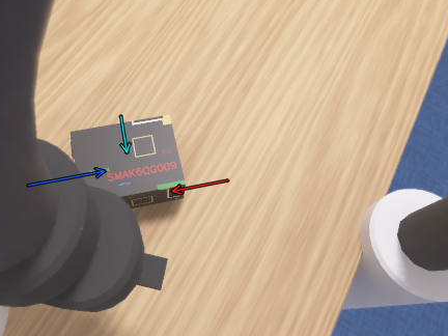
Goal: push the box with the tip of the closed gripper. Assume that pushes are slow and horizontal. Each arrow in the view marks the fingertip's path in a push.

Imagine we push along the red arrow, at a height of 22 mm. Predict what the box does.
It slides, and turns clockwise by about 10° (seen from above).
